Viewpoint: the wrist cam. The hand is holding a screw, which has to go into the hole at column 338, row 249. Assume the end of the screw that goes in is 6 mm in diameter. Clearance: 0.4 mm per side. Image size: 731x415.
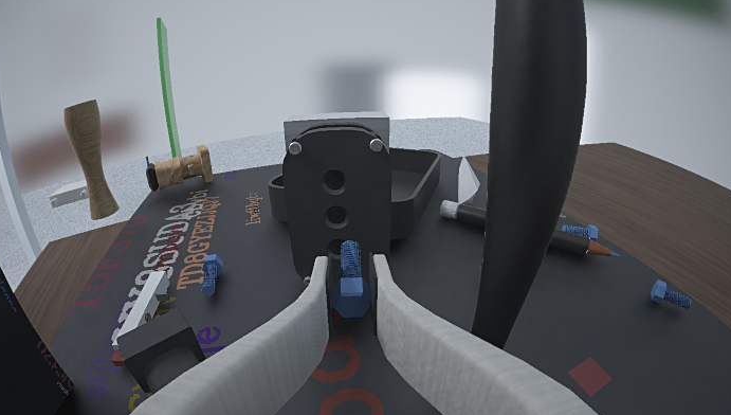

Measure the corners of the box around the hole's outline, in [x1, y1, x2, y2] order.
[329, 241, 346, 256]
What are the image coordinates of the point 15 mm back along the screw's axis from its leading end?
(351, 282)
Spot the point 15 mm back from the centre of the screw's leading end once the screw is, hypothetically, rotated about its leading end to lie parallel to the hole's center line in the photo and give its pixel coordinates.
(351, 276)
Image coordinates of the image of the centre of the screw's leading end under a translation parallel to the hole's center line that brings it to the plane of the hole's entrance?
(349, 216)
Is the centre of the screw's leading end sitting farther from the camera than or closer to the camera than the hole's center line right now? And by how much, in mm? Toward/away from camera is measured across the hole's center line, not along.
13.9 mm closer
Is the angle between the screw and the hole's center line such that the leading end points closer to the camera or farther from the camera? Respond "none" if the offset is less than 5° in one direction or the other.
Closer
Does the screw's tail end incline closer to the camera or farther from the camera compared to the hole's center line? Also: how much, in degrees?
8° farther
